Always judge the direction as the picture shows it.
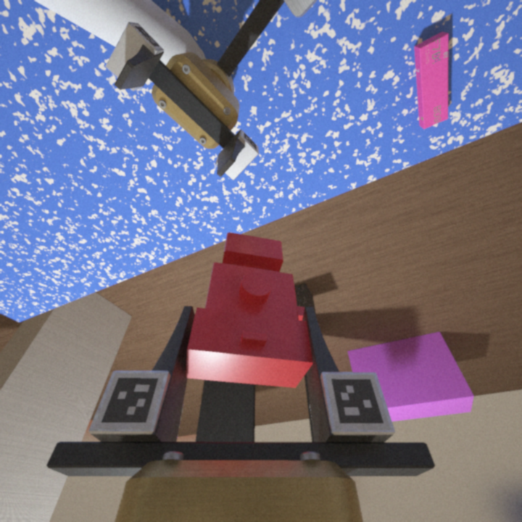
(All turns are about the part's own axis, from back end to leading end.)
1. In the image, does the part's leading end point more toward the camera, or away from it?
Away
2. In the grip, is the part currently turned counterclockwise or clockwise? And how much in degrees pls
11° clockwise
